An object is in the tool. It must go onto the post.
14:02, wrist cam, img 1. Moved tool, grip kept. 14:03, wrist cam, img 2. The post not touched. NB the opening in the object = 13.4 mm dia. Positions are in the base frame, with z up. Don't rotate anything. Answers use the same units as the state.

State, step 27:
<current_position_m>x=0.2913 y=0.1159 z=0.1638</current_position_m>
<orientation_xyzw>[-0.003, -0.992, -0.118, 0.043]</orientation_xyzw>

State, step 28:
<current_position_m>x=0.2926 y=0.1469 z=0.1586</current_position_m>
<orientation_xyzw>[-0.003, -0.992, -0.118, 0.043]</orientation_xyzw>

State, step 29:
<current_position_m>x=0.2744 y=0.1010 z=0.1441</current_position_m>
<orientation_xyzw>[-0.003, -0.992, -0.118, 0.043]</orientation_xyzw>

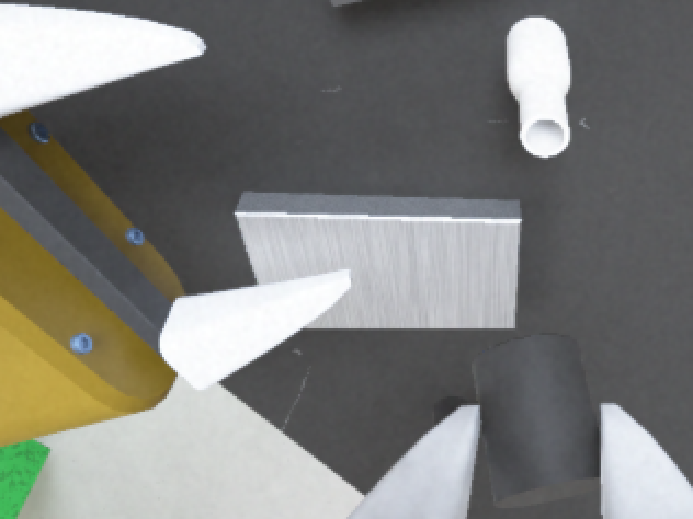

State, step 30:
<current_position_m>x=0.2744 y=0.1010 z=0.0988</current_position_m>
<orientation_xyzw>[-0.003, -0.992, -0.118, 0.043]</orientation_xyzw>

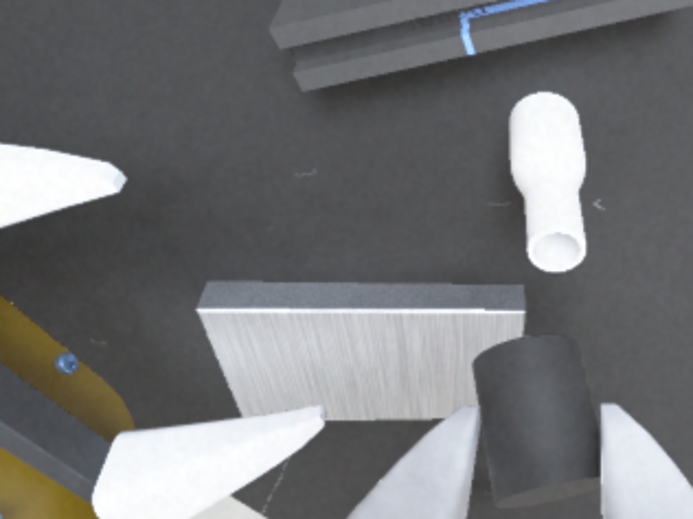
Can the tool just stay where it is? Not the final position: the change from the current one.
x=0.0000 y=0.0000 z=0.0000
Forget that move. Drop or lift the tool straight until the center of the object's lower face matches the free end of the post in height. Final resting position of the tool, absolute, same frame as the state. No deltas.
x=0.2744 y=0.1010 z=0.0609
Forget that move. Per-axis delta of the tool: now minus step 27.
x=-0.0169 y=-0.0149 z=-0.0650
